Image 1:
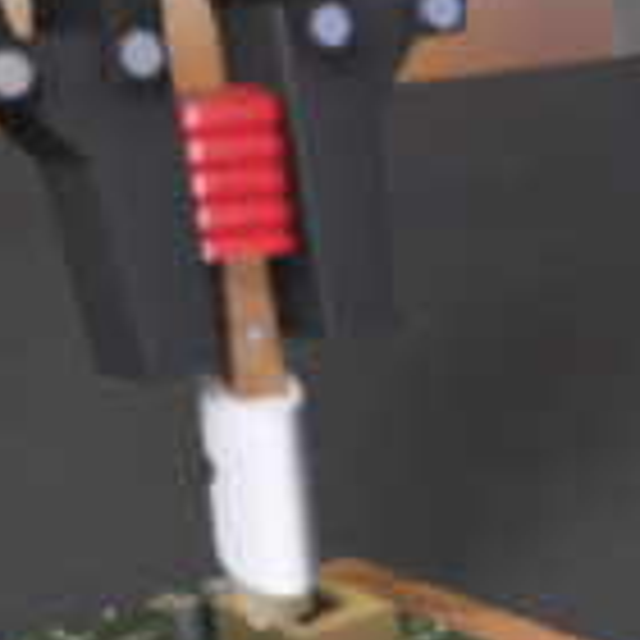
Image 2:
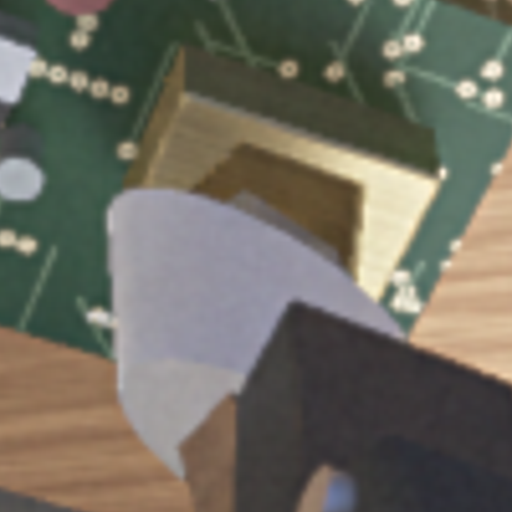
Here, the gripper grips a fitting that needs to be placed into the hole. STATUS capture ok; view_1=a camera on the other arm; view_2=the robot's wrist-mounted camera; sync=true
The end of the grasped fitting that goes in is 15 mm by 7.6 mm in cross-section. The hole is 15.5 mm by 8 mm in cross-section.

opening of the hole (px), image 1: (302, 601)
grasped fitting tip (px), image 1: (272, 606)
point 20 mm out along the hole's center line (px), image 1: (278, 448)
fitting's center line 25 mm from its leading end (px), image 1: (251, 414)
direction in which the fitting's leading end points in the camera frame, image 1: [0.04, 0.93, 0.35]
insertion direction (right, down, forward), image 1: [0.09, 0.94, 0.33]
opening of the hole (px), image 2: (281, 207)
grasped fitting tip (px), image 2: (261, 250)
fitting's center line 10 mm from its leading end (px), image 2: (271, 321)
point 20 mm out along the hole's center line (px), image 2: (290, 355)
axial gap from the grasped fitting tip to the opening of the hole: 0.0005 m
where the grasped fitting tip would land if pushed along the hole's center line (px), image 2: (260, 247)
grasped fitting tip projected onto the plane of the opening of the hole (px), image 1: (273, 610)

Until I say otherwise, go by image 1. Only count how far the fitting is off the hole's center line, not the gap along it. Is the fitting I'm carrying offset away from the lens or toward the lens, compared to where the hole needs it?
It's offset toward the lens.

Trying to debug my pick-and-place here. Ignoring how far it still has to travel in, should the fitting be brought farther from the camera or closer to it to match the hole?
Farther

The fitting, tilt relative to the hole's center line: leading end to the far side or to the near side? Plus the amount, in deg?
2° to the far side

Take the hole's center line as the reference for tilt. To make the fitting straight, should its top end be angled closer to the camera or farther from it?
It should be angled farther from the camera.

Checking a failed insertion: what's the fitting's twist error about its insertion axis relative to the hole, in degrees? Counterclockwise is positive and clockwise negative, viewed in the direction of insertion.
-18°

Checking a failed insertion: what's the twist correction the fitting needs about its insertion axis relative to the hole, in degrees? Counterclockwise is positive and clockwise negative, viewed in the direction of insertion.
18°

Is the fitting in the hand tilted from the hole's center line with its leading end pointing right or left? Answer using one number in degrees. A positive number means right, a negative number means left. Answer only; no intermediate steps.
-3

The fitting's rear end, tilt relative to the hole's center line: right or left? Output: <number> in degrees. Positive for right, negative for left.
3

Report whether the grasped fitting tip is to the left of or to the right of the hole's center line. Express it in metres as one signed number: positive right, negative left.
-0.0037

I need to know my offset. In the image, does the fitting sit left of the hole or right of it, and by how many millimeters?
Left of it, 3.7 mm
